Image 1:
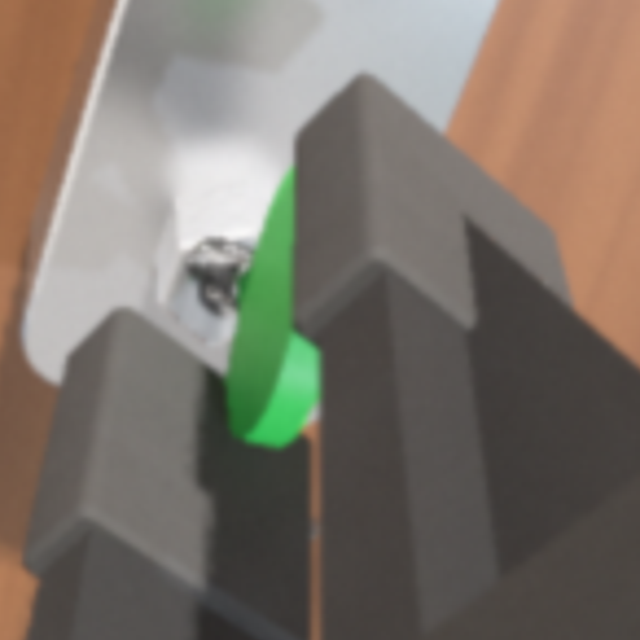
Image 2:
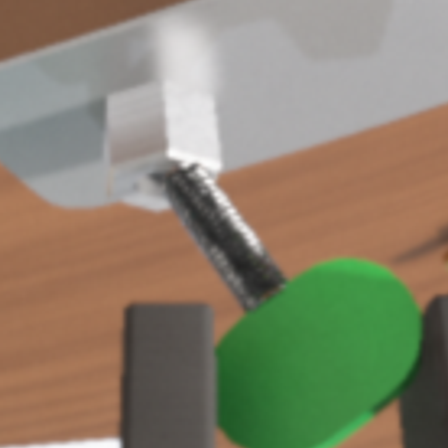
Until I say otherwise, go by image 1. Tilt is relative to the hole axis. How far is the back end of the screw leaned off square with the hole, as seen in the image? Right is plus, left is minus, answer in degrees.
12°
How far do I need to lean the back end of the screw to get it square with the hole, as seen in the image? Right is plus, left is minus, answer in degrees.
-12°
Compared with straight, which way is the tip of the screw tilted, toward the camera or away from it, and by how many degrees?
Away from the camera, 23°
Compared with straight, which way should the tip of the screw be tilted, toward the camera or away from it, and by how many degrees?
Toward the camera, 23°
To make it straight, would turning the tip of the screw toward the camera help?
Yes
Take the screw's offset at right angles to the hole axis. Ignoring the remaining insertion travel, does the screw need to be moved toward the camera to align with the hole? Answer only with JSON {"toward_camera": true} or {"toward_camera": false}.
{"toward_camera": false}
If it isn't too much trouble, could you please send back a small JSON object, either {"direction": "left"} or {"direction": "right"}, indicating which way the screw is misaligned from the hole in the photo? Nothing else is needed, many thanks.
{"direction": "left"}
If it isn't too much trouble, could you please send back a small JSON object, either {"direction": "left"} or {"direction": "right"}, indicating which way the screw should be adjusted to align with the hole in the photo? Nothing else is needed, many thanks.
{"direction": "right"}
